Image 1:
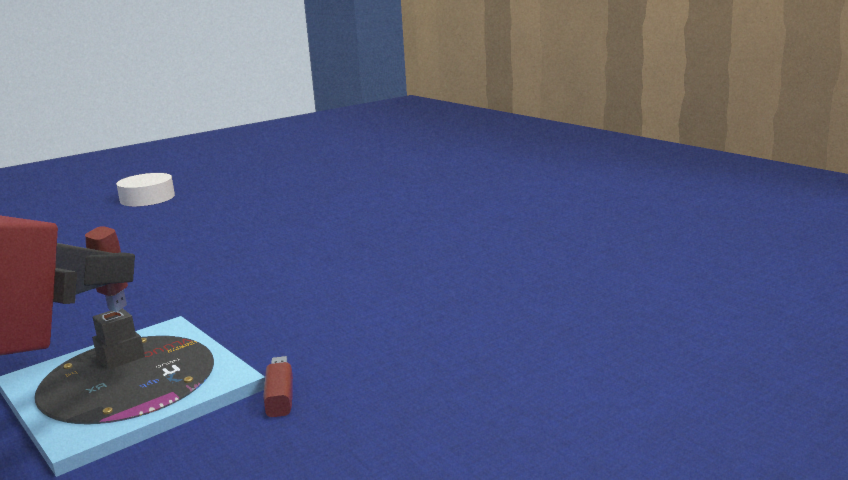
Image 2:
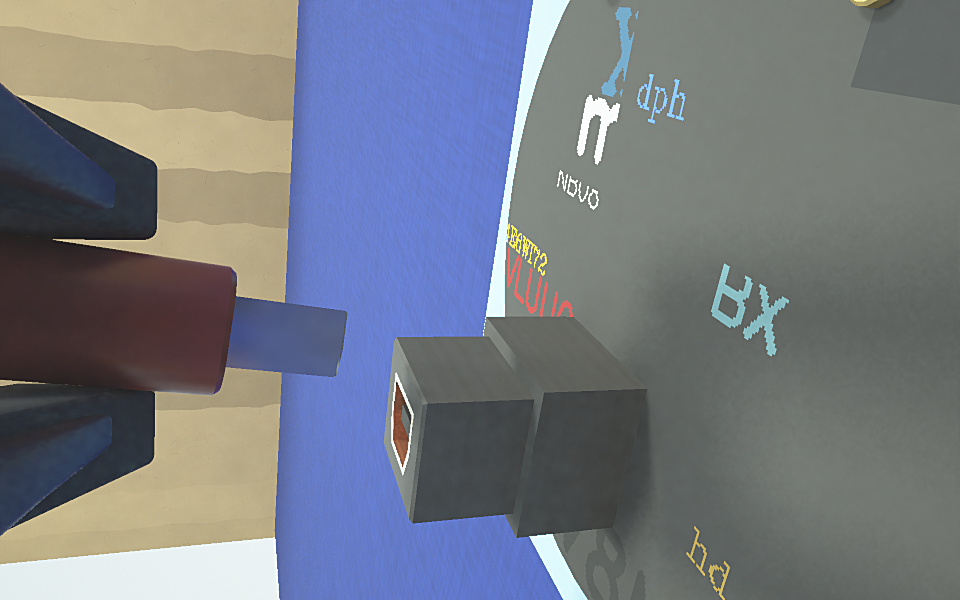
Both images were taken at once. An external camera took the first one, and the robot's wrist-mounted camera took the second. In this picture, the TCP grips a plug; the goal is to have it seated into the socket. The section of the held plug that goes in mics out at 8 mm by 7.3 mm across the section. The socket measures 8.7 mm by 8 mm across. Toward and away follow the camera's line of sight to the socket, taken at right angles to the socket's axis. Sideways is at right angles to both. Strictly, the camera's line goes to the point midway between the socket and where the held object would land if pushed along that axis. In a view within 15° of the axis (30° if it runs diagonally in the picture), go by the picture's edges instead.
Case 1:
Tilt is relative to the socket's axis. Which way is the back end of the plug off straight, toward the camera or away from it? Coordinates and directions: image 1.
Toward the camera, by 10°.
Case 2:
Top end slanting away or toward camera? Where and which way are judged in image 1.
toward
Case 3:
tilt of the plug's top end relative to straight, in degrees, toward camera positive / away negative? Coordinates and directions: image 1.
+10°
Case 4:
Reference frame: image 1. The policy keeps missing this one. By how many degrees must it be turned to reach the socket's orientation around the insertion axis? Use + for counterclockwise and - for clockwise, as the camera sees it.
-24°
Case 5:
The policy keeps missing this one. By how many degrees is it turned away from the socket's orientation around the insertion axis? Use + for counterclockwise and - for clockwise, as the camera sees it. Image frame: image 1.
24°
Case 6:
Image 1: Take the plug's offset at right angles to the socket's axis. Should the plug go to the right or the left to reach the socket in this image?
The left
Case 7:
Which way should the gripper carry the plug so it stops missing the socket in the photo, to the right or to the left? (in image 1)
It should carry it to the left.
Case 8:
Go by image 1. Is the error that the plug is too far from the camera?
No
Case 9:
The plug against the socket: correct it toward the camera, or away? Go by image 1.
away
